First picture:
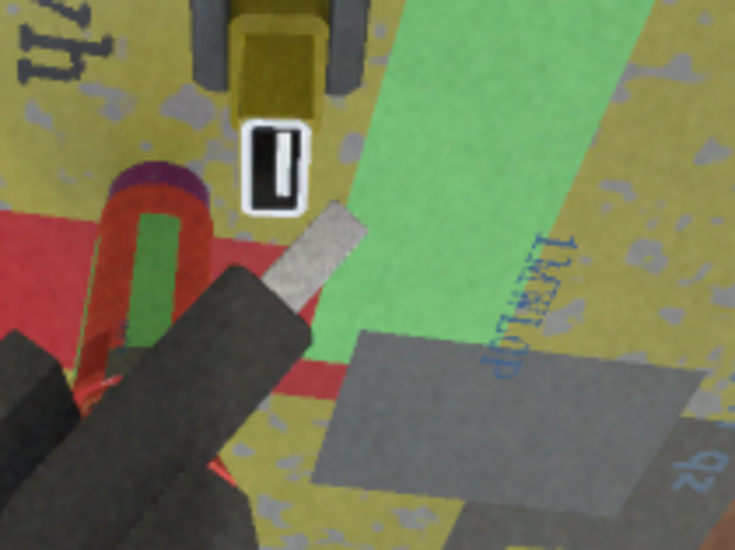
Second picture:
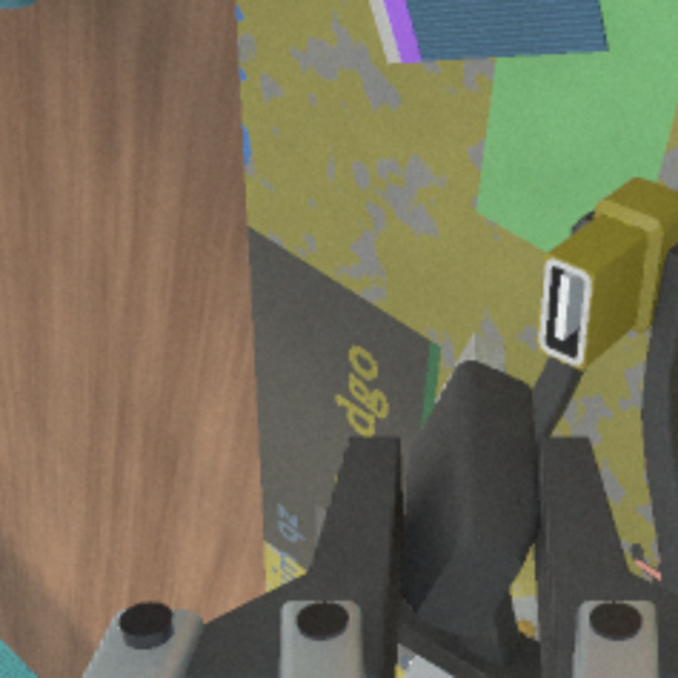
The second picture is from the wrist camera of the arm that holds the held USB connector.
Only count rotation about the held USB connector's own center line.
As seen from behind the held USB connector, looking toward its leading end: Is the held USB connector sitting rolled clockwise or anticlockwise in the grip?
Clockwise

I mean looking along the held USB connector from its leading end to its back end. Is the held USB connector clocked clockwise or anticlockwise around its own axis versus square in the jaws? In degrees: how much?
26° anticlockwise

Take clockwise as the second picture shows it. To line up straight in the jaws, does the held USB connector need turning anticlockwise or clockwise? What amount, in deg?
26° anticlockwise

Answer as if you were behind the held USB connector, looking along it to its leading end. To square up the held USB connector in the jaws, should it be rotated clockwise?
No
